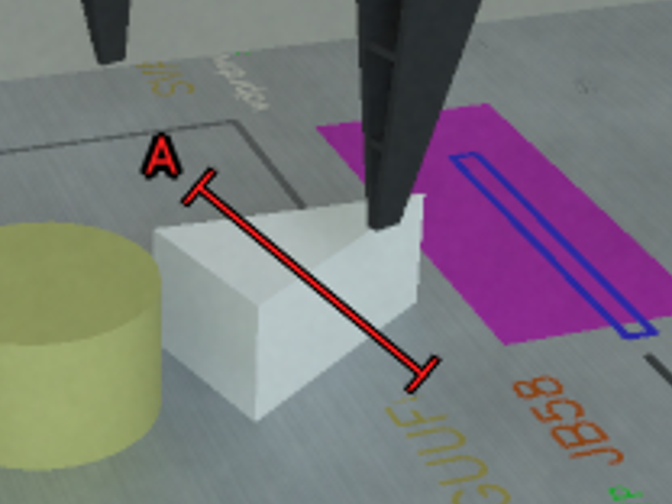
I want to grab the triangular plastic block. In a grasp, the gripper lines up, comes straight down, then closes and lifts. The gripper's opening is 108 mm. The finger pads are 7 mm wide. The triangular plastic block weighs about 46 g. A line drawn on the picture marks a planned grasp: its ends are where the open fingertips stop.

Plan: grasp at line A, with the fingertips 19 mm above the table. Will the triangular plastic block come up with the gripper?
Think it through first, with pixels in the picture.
Open fingertips: (198, 187) and (422, 374)
Way in: clear.
The fingers overlap it by 14 mm from their tips.
Width at the pads: 26 mm
Once gripped, the pads press on it about 20° from head-on.
Weight: about 46 g
Center of mass: (279, 297), 9 mm horizontally from the middle of where it's gripped
The pads can hold that.
Answer: Yes
